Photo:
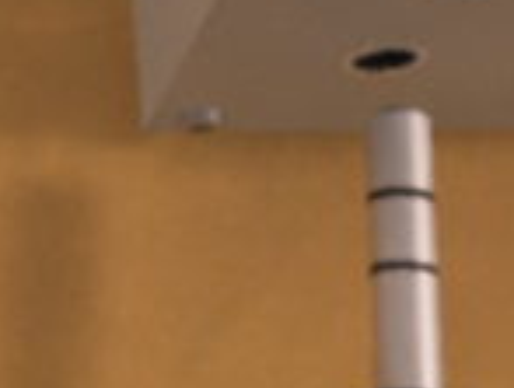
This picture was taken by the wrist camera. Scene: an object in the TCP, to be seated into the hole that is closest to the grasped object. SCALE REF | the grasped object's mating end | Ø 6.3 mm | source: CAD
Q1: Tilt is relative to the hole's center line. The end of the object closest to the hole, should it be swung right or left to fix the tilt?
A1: It should be swung left.
